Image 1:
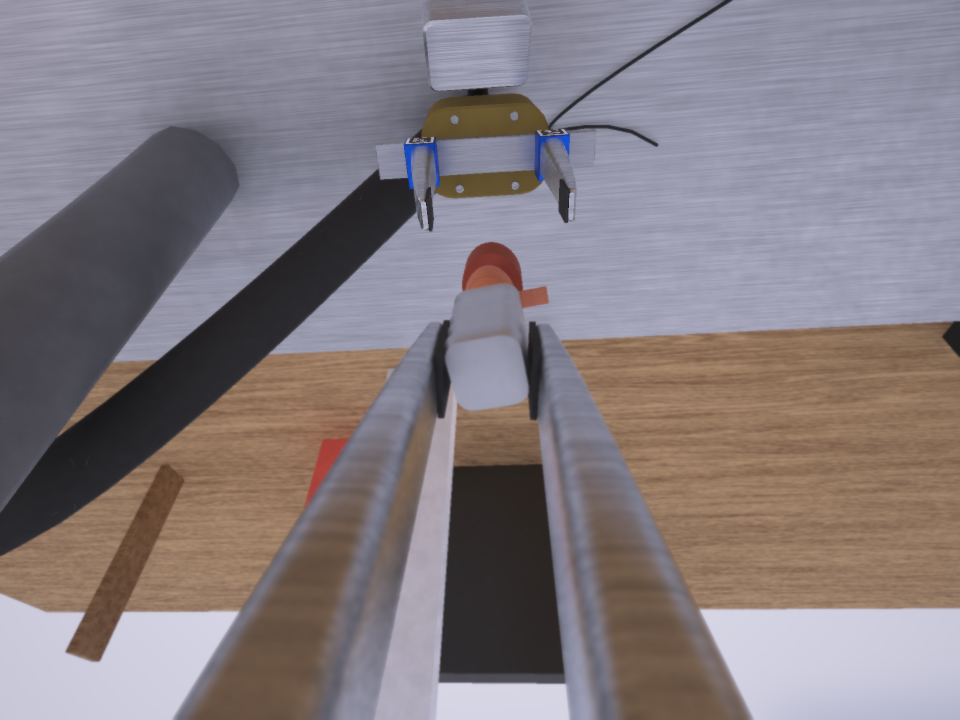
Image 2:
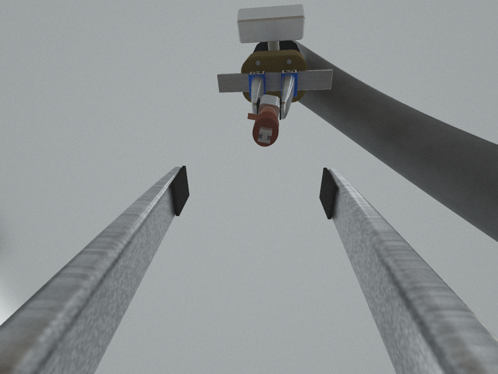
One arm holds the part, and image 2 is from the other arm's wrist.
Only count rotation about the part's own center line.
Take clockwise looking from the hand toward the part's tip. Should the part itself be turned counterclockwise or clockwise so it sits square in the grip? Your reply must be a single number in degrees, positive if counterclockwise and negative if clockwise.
-11.9
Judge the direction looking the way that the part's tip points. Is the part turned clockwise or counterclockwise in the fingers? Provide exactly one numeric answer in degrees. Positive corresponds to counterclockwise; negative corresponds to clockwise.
11.9
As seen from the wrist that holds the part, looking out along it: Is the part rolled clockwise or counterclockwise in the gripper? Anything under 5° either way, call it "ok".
Counterclockwise
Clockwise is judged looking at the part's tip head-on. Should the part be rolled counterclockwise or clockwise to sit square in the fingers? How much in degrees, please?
11.9° counterclockwise
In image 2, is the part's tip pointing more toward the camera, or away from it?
Toward
